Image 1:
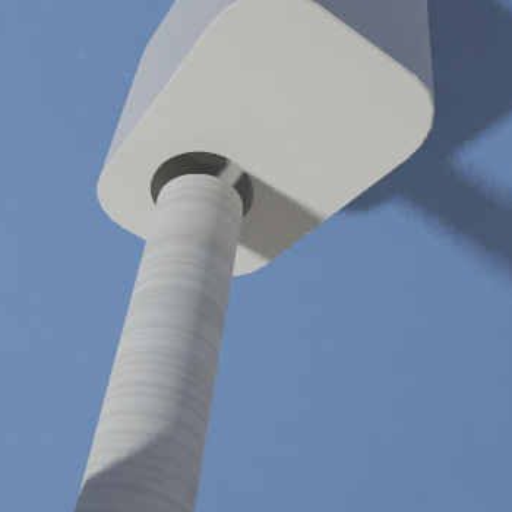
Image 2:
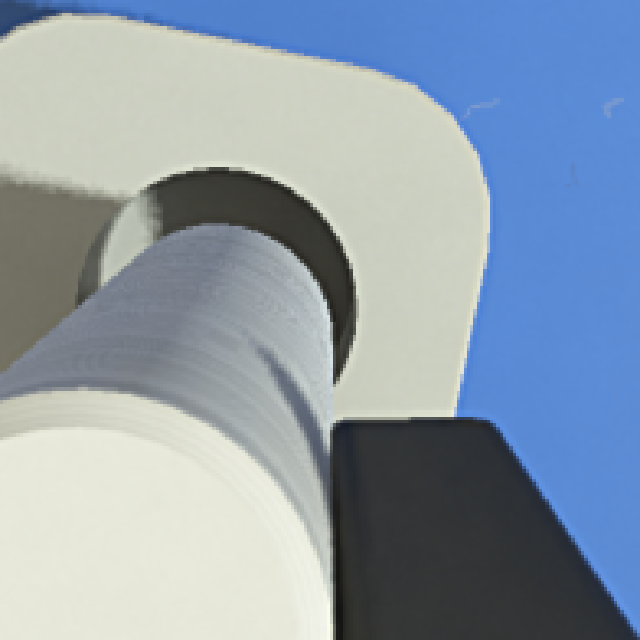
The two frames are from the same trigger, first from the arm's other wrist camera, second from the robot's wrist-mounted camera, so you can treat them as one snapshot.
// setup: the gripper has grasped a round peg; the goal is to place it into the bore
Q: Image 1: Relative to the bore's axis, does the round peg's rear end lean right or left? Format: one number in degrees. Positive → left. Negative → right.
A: 0
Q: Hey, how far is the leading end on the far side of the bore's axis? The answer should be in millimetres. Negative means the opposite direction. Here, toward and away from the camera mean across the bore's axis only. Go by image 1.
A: -1.8
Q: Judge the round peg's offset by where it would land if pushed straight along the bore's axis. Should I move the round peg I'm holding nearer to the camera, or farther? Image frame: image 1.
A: I should move it farther.
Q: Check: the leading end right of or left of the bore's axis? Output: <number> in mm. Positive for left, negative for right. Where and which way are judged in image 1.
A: -0.3
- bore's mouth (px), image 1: (201, 193)
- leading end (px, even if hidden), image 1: (200, 203)
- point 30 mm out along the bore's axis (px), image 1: (176, 304)
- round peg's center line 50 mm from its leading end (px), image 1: (154, 419)
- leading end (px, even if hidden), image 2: (216, 339)
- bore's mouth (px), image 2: (217, 308)
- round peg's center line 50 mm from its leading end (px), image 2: (172, 438)
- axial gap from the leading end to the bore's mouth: 4.8 mm
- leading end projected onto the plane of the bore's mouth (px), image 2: (219, 332)
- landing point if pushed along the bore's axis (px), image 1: (203, 187)
